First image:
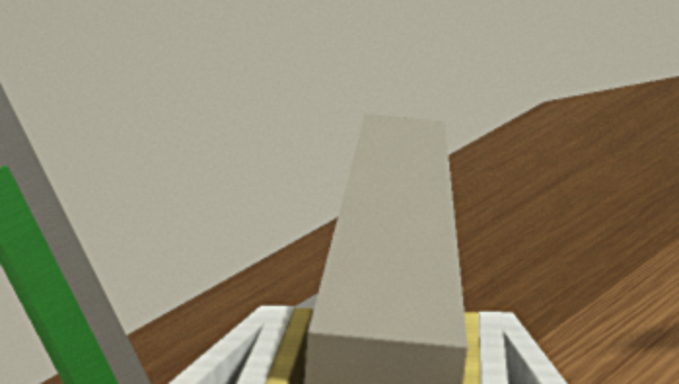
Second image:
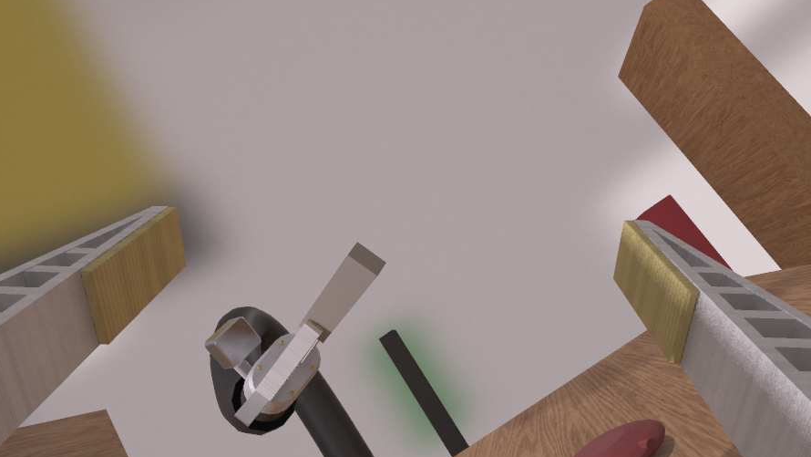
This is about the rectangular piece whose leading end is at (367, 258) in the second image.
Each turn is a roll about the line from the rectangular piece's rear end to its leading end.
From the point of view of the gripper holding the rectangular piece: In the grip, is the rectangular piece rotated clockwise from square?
yes
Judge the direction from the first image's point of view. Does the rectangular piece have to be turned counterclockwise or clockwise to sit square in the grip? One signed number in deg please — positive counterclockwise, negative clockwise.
5
